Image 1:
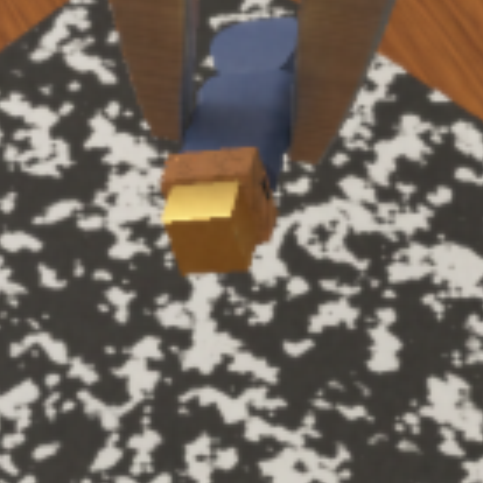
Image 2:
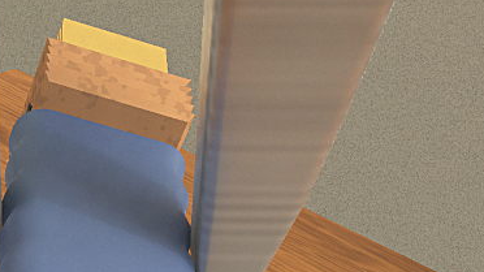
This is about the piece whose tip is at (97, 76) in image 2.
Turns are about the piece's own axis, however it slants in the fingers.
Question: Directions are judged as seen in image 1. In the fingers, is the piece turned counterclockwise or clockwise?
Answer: Counterclockwise
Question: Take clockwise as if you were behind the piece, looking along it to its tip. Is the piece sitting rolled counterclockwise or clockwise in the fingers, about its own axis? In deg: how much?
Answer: Clockwise, 18°
